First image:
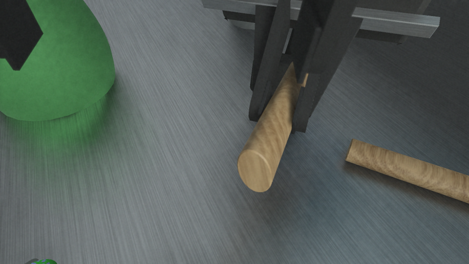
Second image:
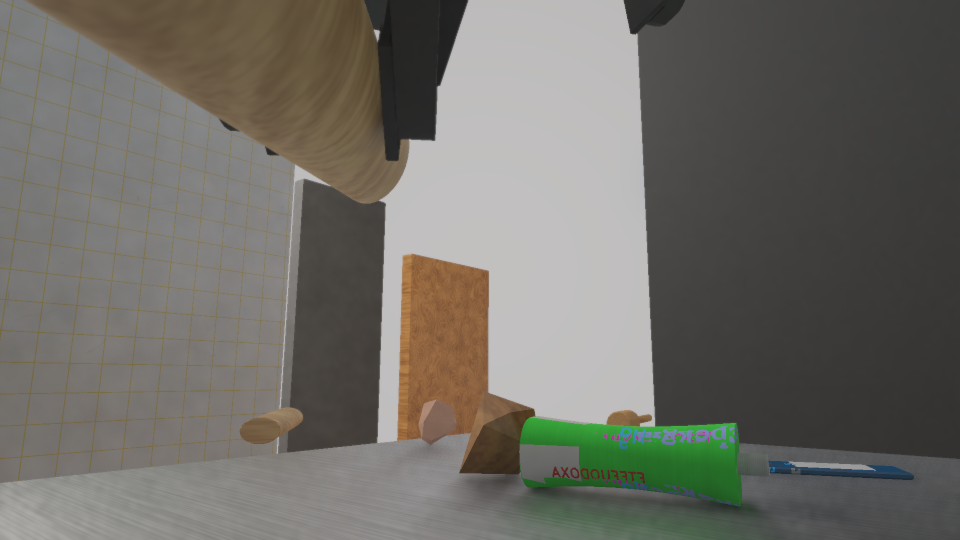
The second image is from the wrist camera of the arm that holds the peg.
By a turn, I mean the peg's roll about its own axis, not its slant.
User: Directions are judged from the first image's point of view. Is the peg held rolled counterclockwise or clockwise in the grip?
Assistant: Counterclockwise

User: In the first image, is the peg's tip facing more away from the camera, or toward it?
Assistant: Toward

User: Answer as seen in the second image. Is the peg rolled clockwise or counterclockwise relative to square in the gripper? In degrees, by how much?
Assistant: 17° clockwise

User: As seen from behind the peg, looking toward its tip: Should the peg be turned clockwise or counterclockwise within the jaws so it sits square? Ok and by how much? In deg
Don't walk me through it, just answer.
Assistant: 17° counterclockwise
